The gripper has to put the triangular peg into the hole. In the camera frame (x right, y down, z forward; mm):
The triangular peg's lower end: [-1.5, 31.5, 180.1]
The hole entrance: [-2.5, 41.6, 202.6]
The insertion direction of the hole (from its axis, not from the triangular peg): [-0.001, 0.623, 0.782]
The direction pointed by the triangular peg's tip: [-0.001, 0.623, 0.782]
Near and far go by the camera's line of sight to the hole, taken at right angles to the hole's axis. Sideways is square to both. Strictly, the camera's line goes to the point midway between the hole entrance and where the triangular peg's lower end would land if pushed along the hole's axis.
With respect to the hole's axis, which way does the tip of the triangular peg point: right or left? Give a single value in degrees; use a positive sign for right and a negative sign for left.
0.0

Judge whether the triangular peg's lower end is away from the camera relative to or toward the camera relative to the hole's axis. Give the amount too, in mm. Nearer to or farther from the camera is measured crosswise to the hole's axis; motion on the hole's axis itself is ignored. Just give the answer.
6.1 mm toward

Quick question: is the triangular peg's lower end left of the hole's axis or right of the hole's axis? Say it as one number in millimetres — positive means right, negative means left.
0.9
